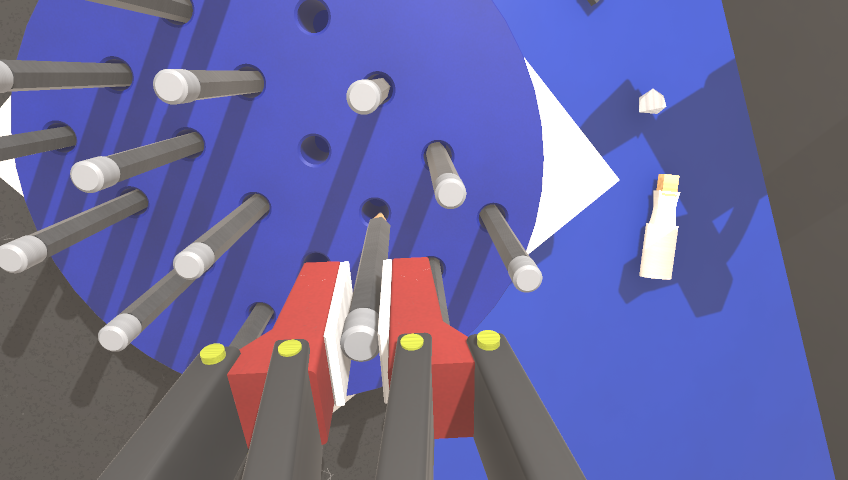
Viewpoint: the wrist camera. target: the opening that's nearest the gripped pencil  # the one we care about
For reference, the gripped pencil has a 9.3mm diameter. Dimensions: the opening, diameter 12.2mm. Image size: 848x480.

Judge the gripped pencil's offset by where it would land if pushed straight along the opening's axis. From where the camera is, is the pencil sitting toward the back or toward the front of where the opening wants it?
front
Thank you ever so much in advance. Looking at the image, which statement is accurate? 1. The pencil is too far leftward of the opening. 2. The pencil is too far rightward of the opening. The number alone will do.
2
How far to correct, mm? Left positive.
2.4 mm
